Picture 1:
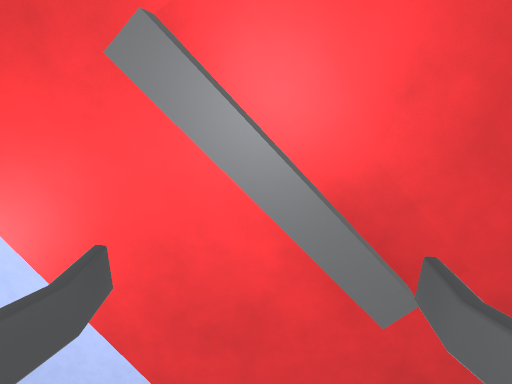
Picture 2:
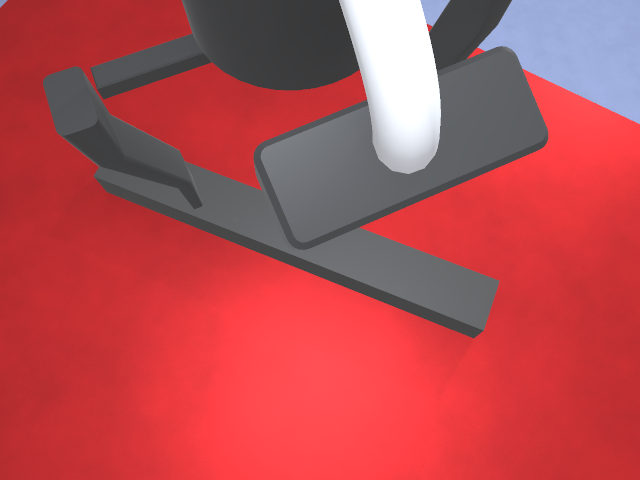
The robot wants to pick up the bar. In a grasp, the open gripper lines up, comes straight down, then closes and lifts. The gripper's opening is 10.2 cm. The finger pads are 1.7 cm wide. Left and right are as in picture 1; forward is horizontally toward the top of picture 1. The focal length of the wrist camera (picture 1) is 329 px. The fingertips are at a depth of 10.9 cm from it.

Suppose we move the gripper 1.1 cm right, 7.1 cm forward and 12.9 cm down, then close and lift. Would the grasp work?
No

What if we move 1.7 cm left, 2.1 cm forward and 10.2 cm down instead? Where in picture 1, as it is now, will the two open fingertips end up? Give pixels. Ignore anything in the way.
(153, 142) and (322, 146)

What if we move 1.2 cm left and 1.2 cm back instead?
(80, 296) and (375, 308)
